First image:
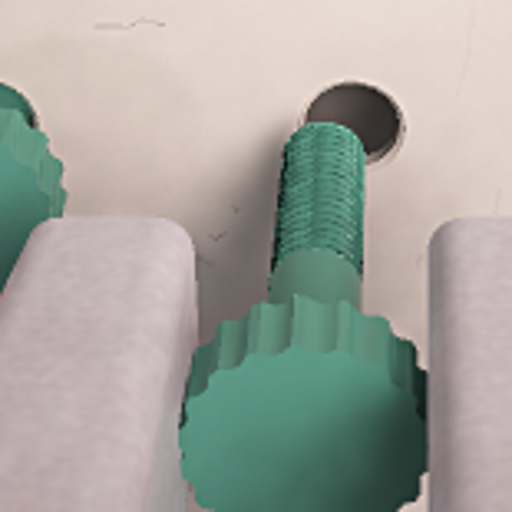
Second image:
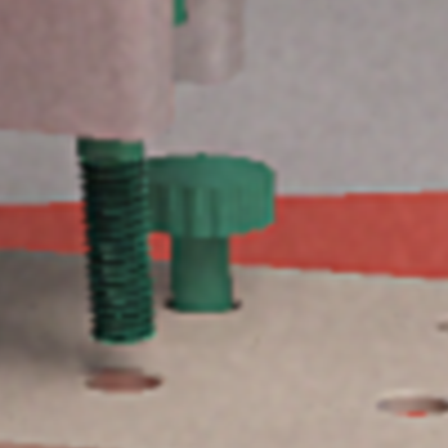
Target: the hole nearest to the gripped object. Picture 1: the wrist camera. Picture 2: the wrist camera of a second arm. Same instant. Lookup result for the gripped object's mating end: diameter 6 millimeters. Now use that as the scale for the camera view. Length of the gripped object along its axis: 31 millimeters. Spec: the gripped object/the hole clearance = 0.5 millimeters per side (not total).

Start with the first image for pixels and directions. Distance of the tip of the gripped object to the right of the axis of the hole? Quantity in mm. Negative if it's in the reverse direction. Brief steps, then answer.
Tip at (323, 155), hole at (351, 129)
Gap along the axis ≈ 3.3 mm
Pushed straight in, it lands at (325, 132)
Its miss has a component of 25.6 px left
Scale that way ≈ 13.89 px/mm
Offset = 25.6 / 13.89 = 1.8 mm
Answer: -1.8
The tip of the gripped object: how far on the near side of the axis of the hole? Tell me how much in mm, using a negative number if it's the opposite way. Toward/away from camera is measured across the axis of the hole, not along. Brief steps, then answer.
The first image: tip at (323, 155), hole at (351, 129)
The second image: tip at (123, 336), hole at (122, 379)
Let g be the gap along the axis, d the offset away from the first image's camera, and s the offset to the right in the first image
s ≈ -1.8 mm
In the first image it looks 2.0 mm out along the axis: 0.49 g + 0.87 d + 0.01 s = 2.0
In the second image it looks 3.7 mm out along the axis: 0.96 g + 0.1 d - 0.26 s = 3.7
Solving: g = 3.3 mm, d = 0.4 mm
Answer: -0.4
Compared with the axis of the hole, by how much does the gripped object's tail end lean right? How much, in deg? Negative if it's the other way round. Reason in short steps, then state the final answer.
Tip at (323, 155)
30 mm back along its center line: (305, 437)
If it were straight, that would be at (302, 426)
The difference has a component of 3.7 px right
At about 17.91 px/mm, that's 3.7 / 17.91 = 0.2 mm
Its tail end leans asin(0.2 / 30) = 0° that way
Answer: 0
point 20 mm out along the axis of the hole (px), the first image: (343, 286)
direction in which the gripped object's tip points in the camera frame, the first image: [-0.01, -0.45, 0.89]
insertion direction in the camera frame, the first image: [0.00, -0.43, 0.90]
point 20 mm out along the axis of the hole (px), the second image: (112, 147)
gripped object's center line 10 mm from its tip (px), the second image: (115, 221)
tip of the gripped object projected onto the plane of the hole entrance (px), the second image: (125, 373)
